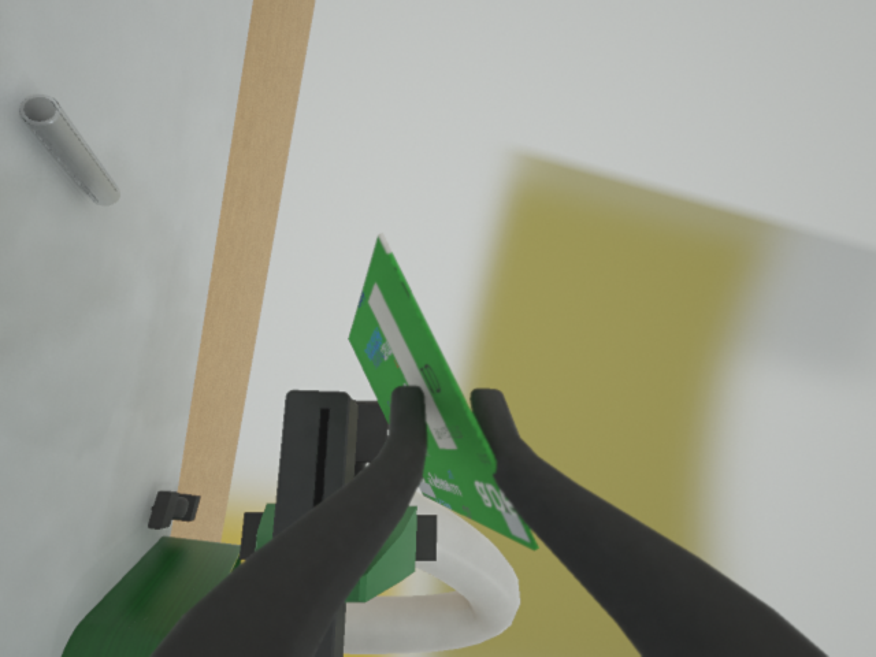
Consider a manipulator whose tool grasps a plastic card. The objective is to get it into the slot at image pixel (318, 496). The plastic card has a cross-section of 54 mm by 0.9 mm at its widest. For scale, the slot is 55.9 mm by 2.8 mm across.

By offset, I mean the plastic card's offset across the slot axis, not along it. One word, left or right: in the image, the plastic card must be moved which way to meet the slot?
left

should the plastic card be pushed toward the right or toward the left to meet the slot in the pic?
toward the left

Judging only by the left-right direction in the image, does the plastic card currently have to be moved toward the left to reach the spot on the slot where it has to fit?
Yes

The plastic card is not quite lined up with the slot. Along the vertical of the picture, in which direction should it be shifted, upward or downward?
Downward

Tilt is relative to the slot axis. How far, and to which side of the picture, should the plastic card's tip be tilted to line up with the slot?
8° to the right

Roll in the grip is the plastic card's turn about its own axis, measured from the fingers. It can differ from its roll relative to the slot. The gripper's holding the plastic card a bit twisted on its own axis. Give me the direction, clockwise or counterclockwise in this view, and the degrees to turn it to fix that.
Clockwise, 29°

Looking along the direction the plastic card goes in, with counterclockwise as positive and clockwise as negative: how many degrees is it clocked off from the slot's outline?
29°

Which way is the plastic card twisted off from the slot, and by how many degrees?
Counterclockwise, 29°
